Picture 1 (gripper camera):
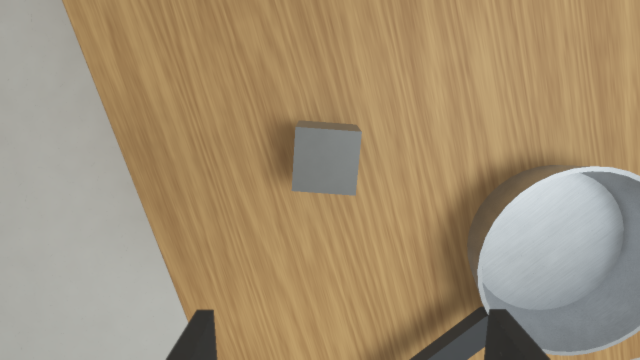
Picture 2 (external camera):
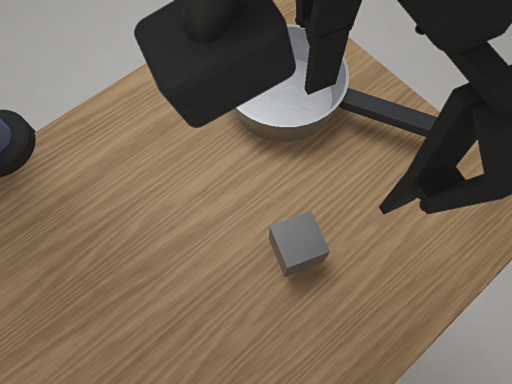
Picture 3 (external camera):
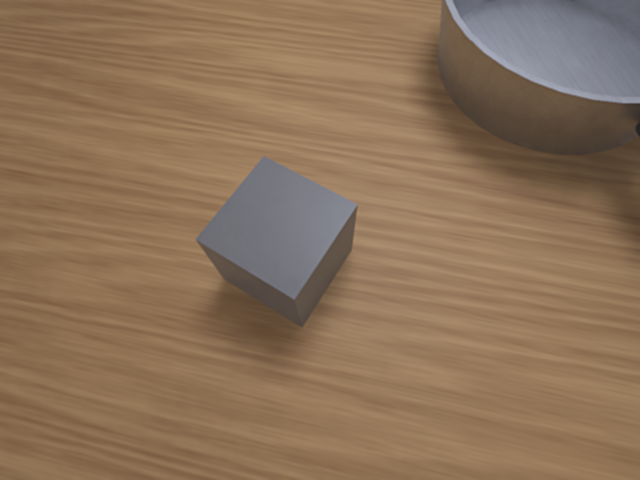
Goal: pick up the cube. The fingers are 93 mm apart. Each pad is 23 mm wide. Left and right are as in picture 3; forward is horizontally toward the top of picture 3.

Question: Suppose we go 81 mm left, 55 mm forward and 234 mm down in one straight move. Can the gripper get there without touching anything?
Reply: No.
